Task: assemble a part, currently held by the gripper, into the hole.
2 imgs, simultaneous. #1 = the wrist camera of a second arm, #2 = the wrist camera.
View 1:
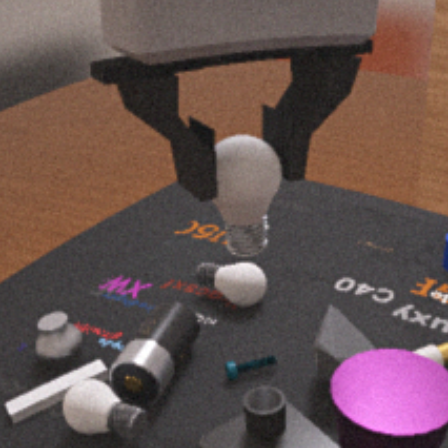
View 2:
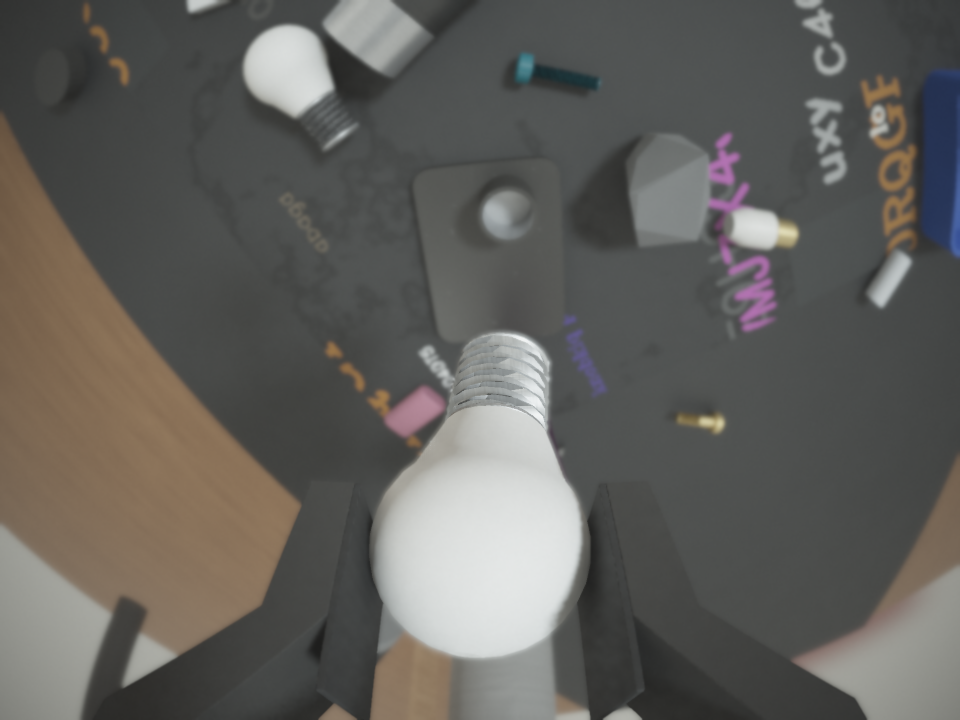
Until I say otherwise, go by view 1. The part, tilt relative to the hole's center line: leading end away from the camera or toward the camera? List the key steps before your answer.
If it were straight, the part would be seen about 63° from end-on
It's seen about 51° from end-on
Its tail end leans 63 - 51 = 12° toward the camera, so its leading end points away from the camera
So: away
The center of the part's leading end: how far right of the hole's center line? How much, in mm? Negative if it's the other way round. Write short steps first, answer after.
Leading end at (247, 245), hole at (264, 399)
Gap along the axis ≈ 89.0 mm
Pushed straight in, it lands at (257, 402)
Its miss has a component of 6.7 px left
Scale that way ≈ 1.96 px/mm
Offset = 6.7 / 1.96 = 3.4 mm
So: -3.4
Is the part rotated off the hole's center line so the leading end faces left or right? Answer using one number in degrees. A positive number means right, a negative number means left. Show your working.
Leading end at (247, 245)
50 mm back along its center line: (239, 142)
If it were straight, that would be at (240, 132)
The difference has a component of 2.0 px left
At about 2.72 px/mm, that's 2.0 / 2.72 = 0.7 mm
Its tail end leans asin(0.7 / 50) = 1° that way, so its leading end points right
So: 1
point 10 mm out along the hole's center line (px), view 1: (263, 384)
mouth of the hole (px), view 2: (508, 215)
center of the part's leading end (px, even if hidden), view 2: (503, 363)
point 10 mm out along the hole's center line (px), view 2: (509, 224)
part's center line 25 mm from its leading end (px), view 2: (488, 482)
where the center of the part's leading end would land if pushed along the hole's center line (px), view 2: (497, 215)
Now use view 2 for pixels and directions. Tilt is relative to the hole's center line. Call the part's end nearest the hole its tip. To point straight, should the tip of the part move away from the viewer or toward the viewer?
away
